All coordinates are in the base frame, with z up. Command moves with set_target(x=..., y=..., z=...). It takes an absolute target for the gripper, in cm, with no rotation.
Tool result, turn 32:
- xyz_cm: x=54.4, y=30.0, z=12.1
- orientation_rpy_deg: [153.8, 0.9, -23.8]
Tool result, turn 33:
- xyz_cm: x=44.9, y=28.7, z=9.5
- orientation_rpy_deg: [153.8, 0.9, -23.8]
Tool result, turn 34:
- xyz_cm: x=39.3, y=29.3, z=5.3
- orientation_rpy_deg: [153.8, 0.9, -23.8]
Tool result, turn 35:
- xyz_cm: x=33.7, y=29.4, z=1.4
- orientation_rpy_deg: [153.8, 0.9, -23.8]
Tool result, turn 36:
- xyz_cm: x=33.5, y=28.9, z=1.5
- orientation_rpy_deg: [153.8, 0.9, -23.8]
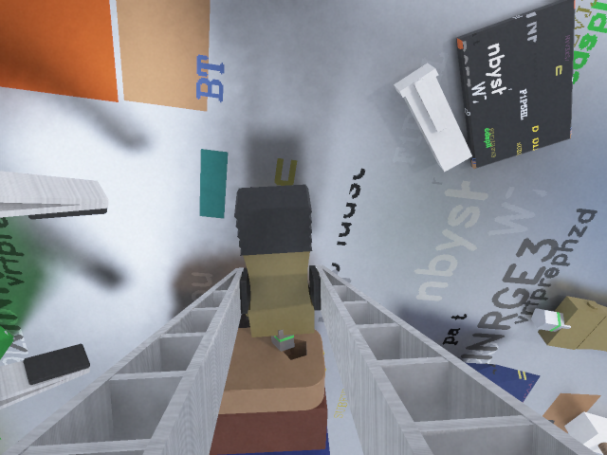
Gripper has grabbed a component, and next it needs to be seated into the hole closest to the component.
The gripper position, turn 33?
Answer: x=44.9, y=28.7, z=9.5
